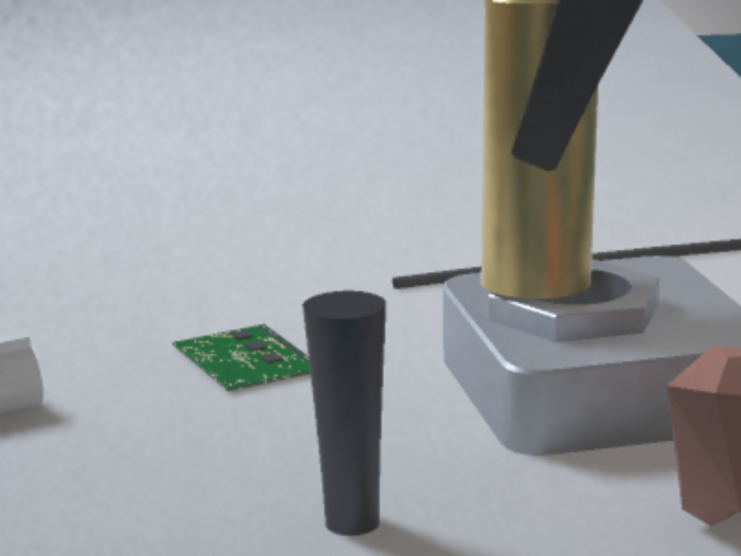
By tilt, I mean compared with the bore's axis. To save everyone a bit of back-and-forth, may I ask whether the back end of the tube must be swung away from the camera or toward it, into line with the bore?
Toward
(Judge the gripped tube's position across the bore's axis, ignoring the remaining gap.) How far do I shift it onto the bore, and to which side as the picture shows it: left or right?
13 mm to the right
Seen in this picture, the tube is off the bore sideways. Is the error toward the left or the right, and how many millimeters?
Toward the left, 13 mm
